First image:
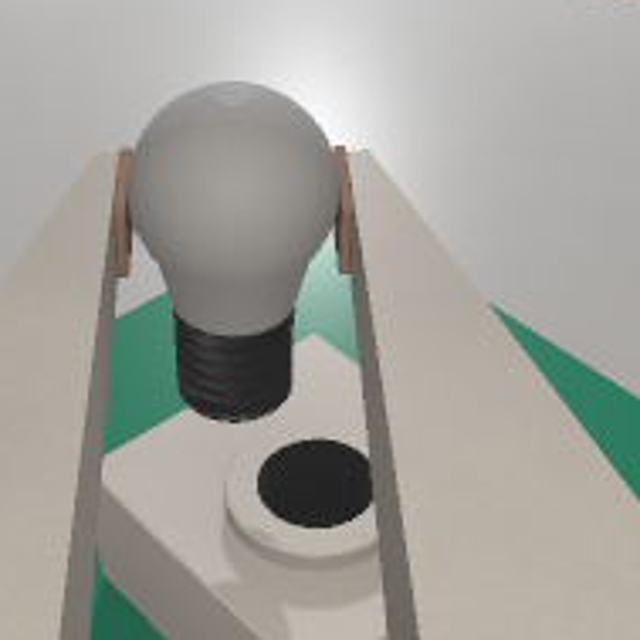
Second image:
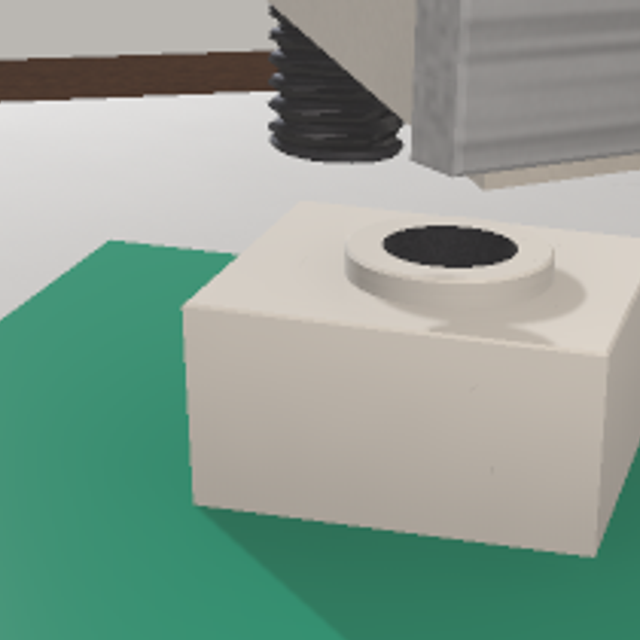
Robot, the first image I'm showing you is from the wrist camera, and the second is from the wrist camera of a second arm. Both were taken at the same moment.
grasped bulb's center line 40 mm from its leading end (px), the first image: (232, 153)
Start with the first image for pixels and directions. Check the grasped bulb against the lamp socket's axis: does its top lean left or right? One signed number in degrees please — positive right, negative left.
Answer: 2
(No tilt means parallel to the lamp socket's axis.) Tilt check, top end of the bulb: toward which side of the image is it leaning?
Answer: Right
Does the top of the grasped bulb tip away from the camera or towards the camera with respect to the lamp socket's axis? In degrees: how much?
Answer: 0 deg
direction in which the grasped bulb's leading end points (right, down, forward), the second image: [-0.08, 0.86, 0.50]
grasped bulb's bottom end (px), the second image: (336, 147)
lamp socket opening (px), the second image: (450, 246)
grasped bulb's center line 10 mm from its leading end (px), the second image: (337, 64)
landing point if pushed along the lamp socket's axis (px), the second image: (337, 241)
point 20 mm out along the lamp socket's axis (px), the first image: (317, 383)
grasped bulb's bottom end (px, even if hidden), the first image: (234, 384)
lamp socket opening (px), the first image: (317, 482)
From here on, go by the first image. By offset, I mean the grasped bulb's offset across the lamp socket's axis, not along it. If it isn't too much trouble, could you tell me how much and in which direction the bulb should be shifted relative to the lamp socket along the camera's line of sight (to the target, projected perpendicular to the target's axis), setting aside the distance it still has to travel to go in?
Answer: 9 mm toward the camera
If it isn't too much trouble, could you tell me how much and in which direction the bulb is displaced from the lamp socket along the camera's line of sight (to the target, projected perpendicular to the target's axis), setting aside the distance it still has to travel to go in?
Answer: 9 mm away from the camera
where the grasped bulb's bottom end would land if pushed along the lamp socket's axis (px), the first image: (237, 441)
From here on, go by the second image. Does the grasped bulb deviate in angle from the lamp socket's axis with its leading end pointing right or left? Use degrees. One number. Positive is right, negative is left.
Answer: -2
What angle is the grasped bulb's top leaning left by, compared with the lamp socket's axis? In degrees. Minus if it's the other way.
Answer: -2
